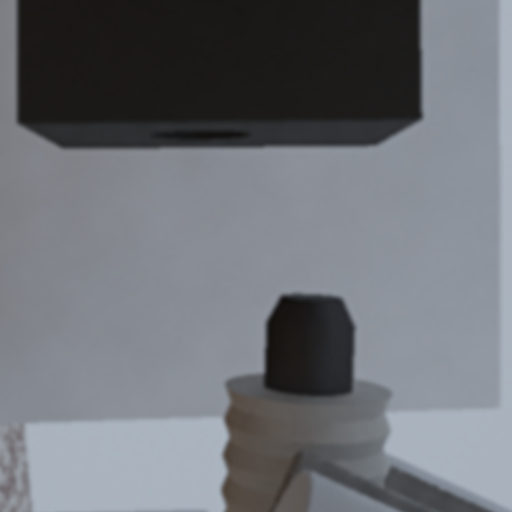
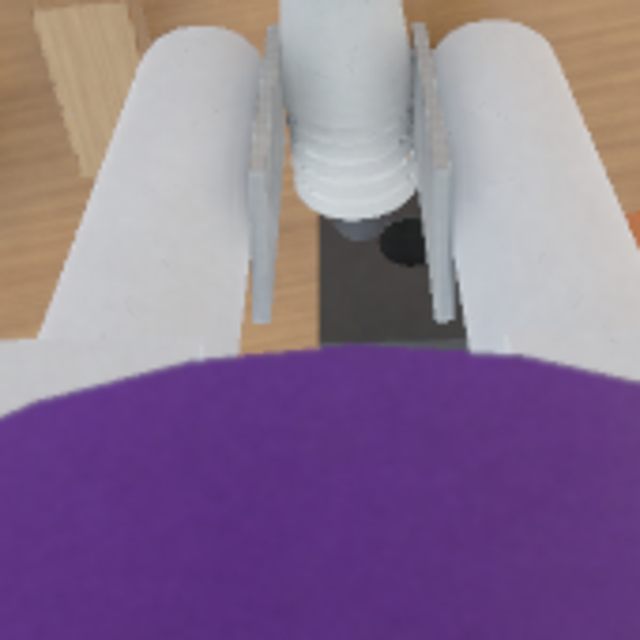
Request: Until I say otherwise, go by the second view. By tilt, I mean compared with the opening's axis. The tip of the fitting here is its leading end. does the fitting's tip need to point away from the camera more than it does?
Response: yes
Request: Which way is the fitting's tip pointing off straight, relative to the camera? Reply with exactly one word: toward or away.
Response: toward
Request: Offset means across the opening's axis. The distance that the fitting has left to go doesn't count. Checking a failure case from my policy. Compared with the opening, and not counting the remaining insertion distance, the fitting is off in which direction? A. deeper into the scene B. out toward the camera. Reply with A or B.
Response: B
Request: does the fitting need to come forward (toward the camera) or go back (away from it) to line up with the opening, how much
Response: back, 8.3 mm
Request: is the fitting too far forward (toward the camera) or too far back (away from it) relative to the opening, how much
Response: too far forward, 8.3 mm
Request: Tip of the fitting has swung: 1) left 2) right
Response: 2
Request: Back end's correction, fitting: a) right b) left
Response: a
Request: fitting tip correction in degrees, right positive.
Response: -2.3
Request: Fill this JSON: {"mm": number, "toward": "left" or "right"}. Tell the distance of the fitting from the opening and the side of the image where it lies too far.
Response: {"mm": 5.2, "toward": "left"}
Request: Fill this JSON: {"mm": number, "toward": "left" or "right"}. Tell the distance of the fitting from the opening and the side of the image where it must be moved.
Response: {"mm": 5.2, "toward": "right"}
